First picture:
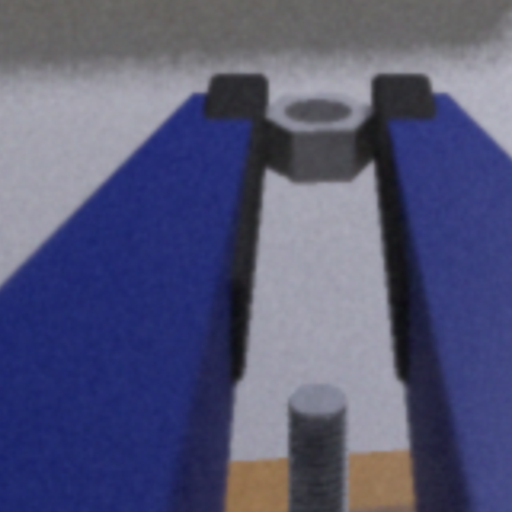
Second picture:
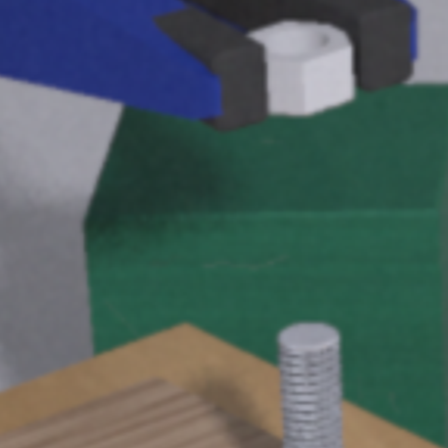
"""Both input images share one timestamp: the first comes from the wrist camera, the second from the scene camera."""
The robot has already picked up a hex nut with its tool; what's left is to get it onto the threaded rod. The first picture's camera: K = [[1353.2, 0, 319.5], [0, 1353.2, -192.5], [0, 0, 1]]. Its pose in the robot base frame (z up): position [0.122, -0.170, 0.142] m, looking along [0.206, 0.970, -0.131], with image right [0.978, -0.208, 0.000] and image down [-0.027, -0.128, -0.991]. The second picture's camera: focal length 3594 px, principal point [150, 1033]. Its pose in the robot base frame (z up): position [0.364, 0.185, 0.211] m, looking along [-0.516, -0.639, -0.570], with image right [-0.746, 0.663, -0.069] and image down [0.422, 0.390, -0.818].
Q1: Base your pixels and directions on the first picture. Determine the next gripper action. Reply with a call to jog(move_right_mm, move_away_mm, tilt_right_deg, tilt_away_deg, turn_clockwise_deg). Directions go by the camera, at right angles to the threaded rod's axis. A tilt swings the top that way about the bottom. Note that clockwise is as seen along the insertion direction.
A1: jog(0.0, 0.0, 0, 0, 0)
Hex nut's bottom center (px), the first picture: [317, 163]
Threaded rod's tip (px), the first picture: [318, 398]
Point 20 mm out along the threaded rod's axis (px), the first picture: [317, 200]
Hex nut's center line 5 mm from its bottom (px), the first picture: [317, 112]
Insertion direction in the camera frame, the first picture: [0.00, 0.99, 0.13]
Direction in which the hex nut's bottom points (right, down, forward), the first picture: [0.00, 0.99, 0.13]
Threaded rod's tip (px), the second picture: [308, 335]
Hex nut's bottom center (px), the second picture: [297, 95]
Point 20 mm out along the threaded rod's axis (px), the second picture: [298, 134]
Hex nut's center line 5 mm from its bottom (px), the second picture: [294, 42]
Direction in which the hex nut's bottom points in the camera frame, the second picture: [0.07, 0.82, 0.57]
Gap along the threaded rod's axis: 23.6 mm
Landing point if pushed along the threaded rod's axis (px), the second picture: [308, 334]
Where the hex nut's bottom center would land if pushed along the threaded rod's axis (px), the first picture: [317, 398]
